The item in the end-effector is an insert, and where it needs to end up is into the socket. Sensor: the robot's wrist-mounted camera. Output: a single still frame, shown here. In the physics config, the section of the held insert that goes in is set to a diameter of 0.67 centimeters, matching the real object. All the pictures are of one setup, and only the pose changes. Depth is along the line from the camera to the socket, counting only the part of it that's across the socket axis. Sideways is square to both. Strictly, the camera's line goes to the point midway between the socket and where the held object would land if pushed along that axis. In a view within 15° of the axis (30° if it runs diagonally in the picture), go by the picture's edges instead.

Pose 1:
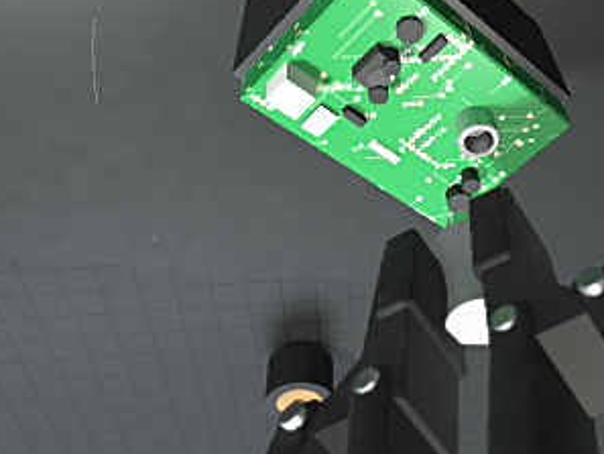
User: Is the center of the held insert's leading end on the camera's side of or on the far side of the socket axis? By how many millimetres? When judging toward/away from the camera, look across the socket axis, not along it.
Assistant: 2 mm to the far side

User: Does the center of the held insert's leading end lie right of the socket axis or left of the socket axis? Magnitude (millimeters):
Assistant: 9 mm left

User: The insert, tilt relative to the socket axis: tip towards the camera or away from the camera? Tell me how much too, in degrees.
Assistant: 0°

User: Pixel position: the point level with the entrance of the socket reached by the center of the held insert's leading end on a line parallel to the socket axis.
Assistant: (447, 156)

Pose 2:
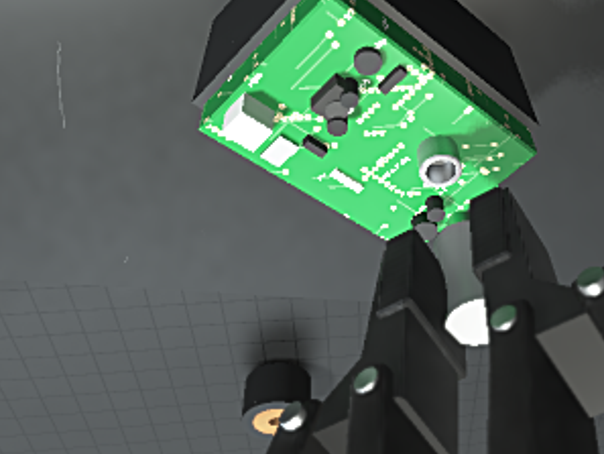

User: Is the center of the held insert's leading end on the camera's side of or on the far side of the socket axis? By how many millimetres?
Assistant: 1 mm to the camera's side

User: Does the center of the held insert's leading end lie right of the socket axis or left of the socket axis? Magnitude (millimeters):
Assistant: 2 mm right

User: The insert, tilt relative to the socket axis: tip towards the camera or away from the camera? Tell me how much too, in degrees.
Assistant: 0°

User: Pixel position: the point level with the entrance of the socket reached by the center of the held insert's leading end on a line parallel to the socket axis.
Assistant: (450, 168)

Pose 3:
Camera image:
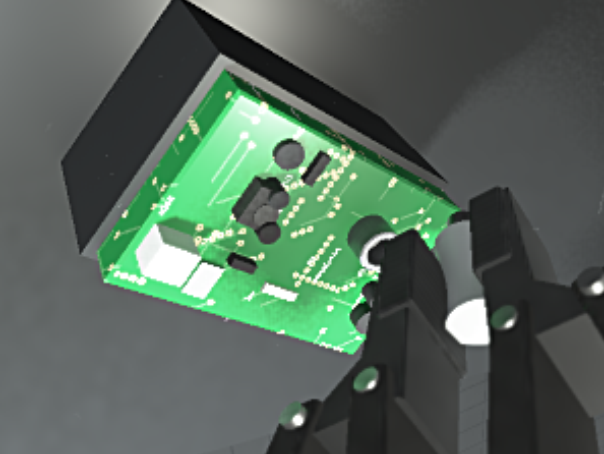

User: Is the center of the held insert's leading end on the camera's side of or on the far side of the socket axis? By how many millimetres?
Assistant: 0 mm

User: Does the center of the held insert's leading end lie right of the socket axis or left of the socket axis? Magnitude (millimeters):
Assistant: 19 mm right

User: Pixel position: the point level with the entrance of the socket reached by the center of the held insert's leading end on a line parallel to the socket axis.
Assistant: (440, 200)
